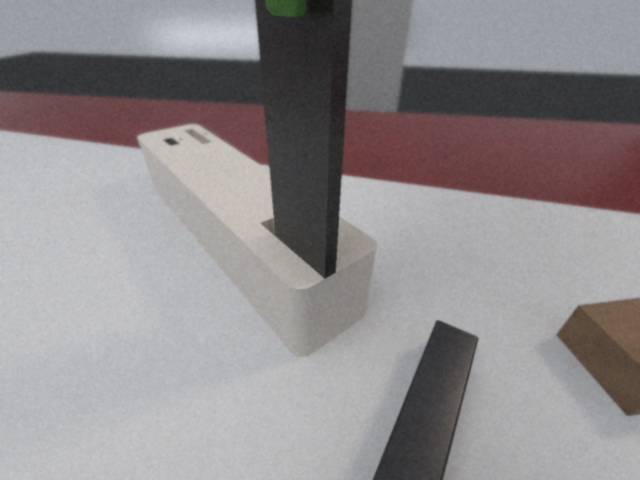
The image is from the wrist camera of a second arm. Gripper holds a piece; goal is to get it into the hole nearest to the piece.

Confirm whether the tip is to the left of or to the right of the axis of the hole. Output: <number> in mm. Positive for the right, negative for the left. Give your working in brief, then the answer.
Tip at (303, 253), hole at (287, 238)
Gap along the axis ≈ 0.2 mm
Pushed straight in, it lands at (303, 253)
Its miss has a component of 15.0 px to the right
Scale that way ≈ 2.8 px/mm
Offset = 15.0 / 2.8 = 5.4 mm
Answer: 5.4
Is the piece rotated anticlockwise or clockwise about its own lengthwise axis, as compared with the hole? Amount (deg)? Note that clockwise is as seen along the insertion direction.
1° clockwise
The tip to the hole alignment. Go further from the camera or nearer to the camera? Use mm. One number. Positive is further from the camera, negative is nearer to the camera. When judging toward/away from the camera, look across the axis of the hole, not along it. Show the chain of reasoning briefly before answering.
Tip at (303, 253), hole at (287, 238)
Gap along the axis ≈ 0.2 mm
Pushed straight in, it lands at (303, 253)
Its miss has a component of 15.7 px nearer to the camera
Scale that way ≈ 1.74 px/mm
Offset = 15.7 / 1.74 = 9.0 mm
Answer: 9.0
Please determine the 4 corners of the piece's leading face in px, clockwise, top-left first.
(275, 236), (285, 231), (335, 273), (324, 279)
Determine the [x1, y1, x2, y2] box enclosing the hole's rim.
[259, 217, 320, 263]
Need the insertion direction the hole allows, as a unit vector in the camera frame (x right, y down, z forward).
[-0.01, 0.79, 0.61]
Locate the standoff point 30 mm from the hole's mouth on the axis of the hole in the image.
(283, 162)
